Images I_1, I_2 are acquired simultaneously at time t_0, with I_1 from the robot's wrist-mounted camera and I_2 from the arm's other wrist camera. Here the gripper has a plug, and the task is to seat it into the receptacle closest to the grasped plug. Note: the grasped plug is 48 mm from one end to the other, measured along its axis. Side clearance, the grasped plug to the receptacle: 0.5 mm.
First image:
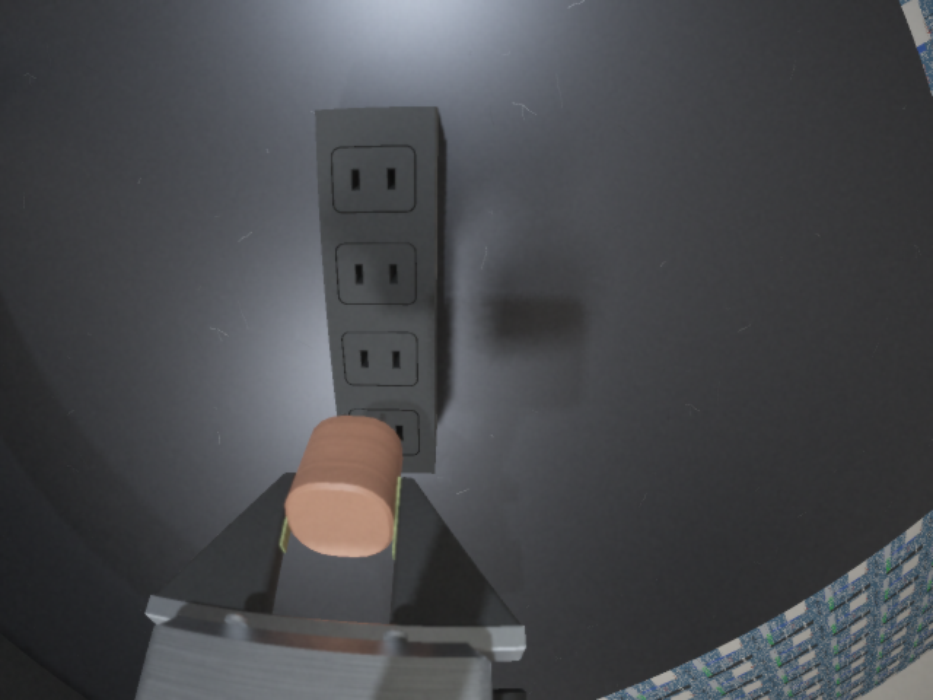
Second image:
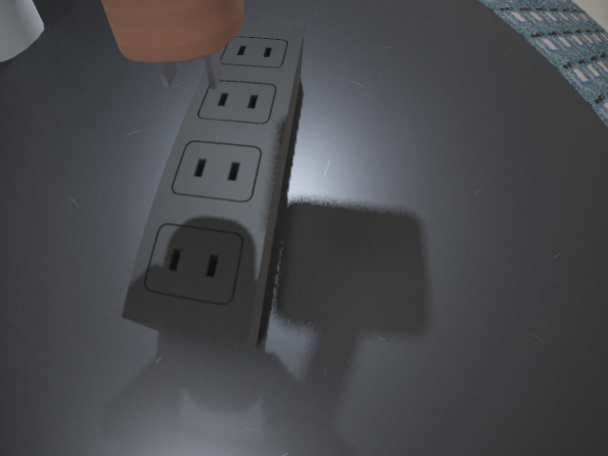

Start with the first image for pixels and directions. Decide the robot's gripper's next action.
It's lined up and straight, so push it straight in.
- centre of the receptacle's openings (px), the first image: x=380, y=359
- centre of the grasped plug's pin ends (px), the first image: x=364, y=420
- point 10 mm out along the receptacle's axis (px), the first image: x=376, y=371
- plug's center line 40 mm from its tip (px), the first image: x=343, y=504
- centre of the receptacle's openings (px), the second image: x=216, y=169
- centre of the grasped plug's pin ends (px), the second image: x=193, y=81
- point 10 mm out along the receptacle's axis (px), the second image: x=212, y=152
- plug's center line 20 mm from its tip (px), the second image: x=178, y=16
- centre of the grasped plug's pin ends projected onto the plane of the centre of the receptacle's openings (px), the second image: x=216, y=170
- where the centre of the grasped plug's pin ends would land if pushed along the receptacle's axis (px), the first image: x=380, y=360
